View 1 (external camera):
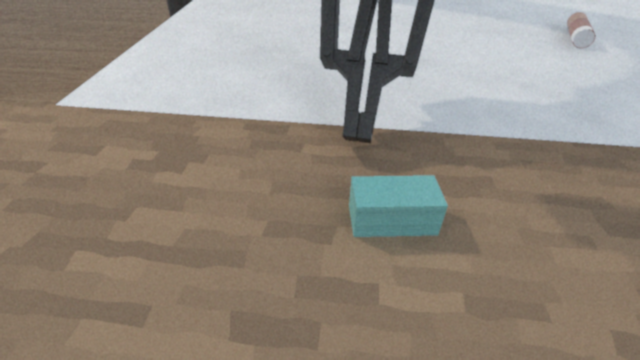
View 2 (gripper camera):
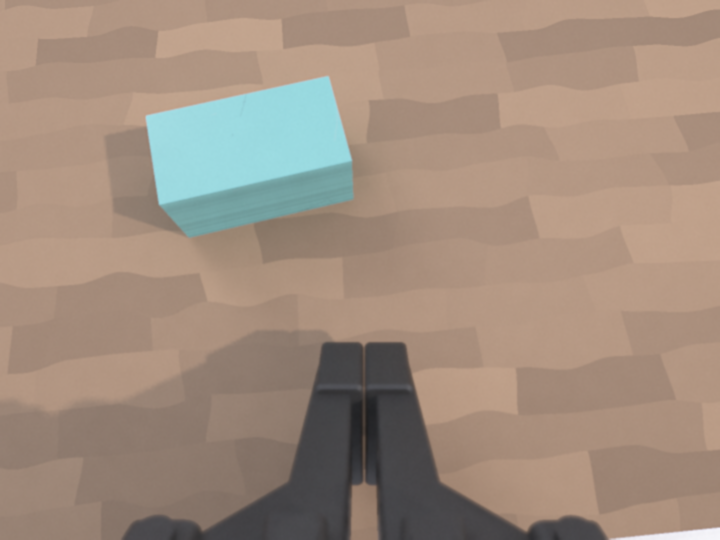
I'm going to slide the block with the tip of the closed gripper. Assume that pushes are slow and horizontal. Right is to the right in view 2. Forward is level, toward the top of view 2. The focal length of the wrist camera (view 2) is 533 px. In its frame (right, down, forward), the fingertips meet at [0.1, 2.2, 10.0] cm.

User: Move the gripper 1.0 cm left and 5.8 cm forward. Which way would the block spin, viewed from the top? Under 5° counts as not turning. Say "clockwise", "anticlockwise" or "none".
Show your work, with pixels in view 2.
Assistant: The push goes from [363, 388] to [318, 118].
In view 2, it goes mostly up.
The center of mass is at [255, 160].
The push's line passes right of the center of mass.
Pushing up, right of the center of mass, turns it counterclockwise.
Answer: anticlockwise

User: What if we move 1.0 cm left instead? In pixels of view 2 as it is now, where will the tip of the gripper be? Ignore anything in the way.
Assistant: [309, 388]
